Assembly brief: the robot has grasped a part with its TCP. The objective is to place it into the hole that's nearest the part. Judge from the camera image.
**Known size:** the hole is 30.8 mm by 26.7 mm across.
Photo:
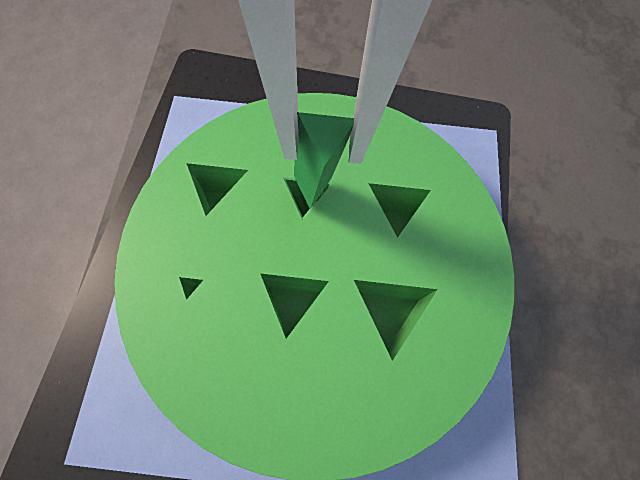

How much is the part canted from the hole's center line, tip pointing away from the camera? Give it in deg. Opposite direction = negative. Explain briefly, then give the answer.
Tip at (311, 187)
50 mm back along its center line: (318, 164)
If it were straight, that would be at (312, 143)
The difference has a component of 18.7 px closer to the camera
At about 1.65 px/mm, that's 18.7 / 1.65 = 11.3 mm
Its tail end leans asin(11.3 / 50) = 13° that way, so its tip points farther from the camera
So: 13

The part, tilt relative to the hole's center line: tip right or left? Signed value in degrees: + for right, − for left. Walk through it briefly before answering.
Tip at (311, 187)
50 mm back along its center line: (318, 164)
If it were straight, that would be at (312, 143)
The difference has a component of 5.6 px right
At about 1.9 px/mm, that's 5.6 / 1.9 = 2.9 mm
Its tail end leans asin(2.9 / 50) = 3° that way, so its tip points left
So: -3

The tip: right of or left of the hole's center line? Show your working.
Tip at (311, 187), hole at (305, 192)
Gap along the axis ≈ 5.1 mm
Pushed straight in, it lands at (311, 191)
Its miss has a component of 5.8 px right
Scale that way ≈ 1.49 px/mm
Offset = 5.8 / 1.49 = 3.9 mm
So: right

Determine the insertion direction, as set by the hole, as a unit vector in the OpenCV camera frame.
[-0.03, 0.33, 0.94]

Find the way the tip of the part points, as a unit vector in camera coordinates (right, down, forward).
[-0.09, 0.10, 0.99]

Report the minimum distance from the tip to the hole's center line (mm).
4.0
